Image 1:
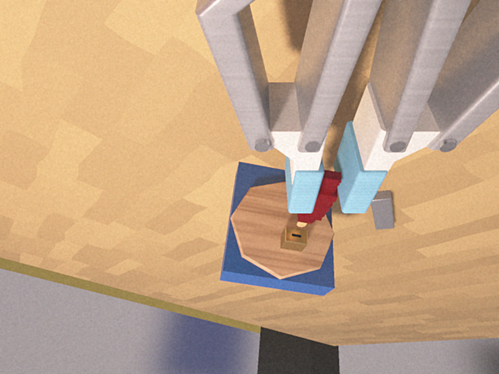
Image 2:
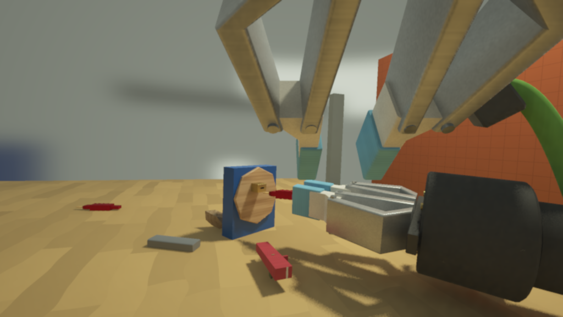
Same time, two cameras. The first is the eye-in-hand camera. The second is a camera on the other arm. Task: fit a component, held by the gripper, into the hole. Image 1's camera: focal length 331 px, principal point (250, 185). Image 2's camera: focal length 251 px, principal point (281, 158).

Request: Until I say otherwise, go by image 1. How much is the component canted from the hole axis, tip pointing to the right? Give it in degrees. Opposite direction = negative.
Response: 5
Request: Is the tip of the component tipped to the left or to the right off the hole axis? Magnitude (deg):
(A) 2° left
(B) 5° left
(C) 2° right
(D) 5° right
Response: D
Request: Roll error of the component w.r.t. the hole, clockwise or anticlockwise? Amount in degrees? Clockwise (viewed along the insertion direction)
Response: Hard to tell from this view: somewhere between 7° clockwise and 22° anticlockwise. I'd look again from closer, or from another side.
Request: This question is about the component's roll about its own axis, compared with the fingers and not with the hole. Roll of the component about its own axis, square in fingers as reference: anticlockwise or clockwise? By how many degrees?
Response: Hard to tell from this view: probably between 28° clockwise and 0°. I'd look again from closer, or from another side.
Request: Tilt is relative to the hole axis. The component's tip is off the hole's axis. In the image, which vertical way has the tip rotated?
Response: Up
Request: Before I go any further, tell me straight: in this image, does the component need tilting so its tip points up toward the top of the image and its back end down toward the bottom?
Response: No
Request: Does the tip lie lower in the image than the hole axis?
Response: No
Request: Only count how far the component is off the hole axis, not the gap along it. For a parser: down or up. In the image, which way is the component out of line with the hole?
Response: up
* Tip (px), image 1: (300, 226)
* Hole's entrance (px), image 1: (296, 235)
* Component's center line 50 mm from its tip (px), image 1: (326, 184)
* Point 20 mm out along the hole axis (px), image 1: (308, 219)
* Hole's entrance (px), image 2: (262, 188)
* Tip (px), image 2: (263, 192)
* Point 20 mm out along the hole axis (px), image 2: (275, 190)
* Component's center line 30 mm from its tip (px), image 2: (286, 194)
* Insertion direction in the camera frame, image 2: [-0.74, -0.06, 0.67]
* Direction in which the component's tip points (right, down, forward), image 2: [-0.79, 0.02, 0.61]
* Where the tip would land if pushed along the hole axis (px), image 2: (261, 192)
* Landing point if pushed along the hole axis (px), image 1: (298, 228)
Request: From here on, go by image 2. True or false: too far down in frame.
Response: True
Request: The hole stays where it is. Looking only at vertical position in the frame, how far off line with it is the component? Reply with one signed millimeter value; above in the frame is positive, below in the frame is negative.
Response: -4.5 mm
